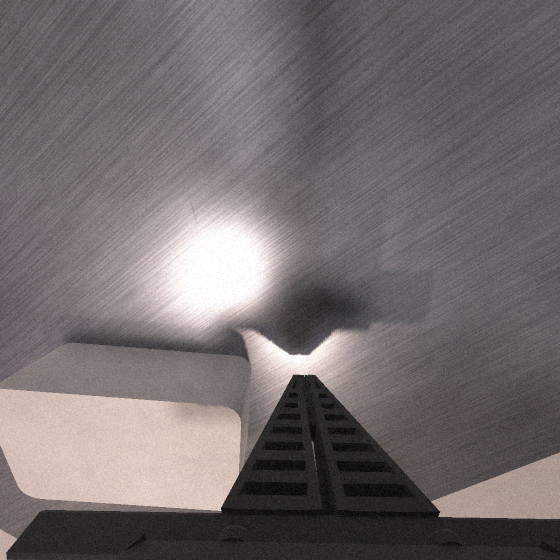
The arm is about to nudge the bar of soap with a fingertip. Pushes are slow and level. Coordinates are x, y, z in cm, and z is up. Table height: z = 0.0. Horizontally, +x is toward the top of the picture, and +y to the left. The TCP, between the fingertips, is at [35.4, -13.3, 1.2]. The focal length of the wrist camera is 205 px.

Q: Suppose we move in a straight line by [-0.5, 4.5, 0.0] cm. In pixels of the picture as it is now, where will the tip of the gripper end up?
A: [196, 390]

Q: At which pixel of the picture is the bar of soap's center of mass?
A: [143, 423]

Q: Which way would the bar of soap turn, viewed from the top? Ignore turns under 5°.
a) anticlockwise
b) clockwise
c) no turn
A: a

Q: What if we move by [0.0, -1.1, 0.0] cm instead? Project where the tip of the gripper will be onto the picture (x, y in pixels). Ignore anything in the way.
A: [331, 381]

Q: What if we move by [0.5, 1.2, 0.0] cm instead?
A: [273, 371]
